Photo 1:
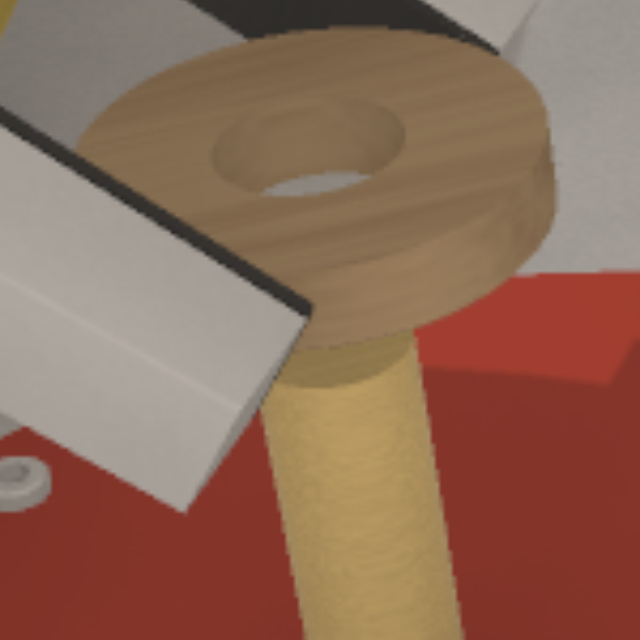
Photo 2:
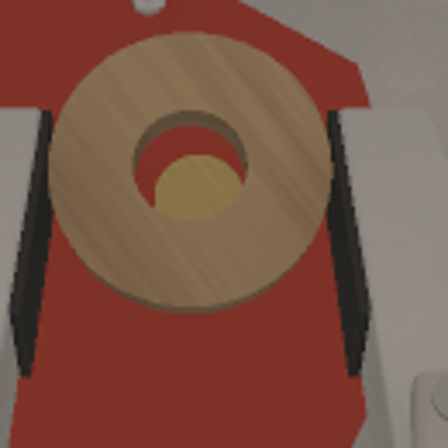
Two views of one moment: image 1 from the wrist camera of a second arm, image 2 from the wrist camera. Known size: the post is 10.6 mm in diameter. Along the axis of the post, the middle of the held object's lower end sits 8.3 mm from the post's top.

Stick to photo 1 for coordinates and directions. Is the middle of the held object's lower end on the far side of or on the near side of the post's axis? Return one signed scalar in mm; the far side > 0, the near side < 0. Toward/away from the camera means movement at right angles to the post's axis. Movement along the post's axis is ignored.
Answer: 0.9
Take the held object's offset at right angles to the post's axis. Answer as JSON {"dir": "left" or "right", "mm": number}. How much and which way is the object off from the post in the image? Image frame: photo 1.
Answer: {"dir": "right", "mm": 0.7}
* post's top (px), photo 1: [332, 341]
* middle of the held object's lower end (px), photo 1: [322, 222]
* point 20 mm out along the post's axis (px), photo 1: [282, 65]
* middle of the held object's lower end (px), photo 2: [189, 178]
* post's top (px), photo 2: [199, 197]
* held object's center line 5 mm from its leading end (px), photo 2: [189, 166]
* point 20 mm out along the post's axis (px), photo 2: [201, 150]
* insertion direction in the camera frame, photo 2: [0.00, 0.29, 0.96]
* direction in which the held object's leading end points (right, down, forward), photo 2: [0.00, 0.29, 0.96]
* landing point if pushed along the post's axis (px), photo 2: [189, 196]
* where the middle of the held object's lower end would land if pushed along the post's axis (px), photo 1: [341, 332]
